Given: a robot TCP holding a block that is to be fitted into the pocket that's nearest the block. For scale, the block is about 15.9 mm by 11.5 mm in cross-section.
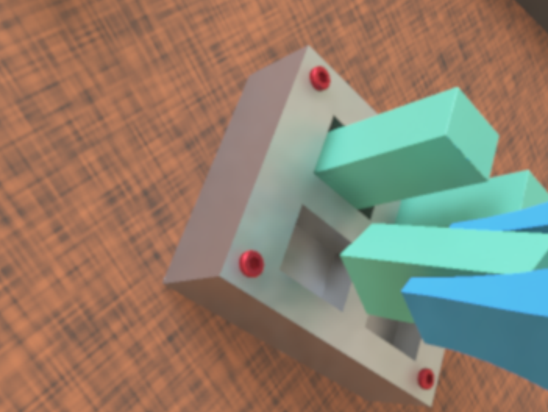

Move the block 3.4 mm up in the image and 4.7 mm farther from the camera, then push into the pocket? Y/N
No. That move goes the wrong way. Tilt the block's rear end 11 degrees up in the image, pivoting on its tip. Turn it 25 degrees counterclockwise, as seen from its rear end. Move the block 3.4 mm up in the image and 4.7 mm closer to the camera. Then push it straight in.
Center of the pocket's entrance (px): [322, 259]
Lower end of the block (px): [368, 269]
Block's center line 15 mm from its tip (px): [425, 276]
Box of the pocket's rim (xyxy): [279, 203, 361, 312]
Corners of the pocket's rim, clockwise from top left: [302, 203], [361, 250], [342, 312], [279, 269]
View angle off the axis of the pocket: 45 degrees
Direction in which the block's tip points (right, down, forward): [-0.66, -0.12, 0.75]
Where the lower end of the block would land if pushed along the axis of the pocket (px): [339, 272]
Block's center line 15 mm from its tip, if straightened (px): [426, 262]
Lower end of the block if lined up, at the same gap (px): [352, 255]
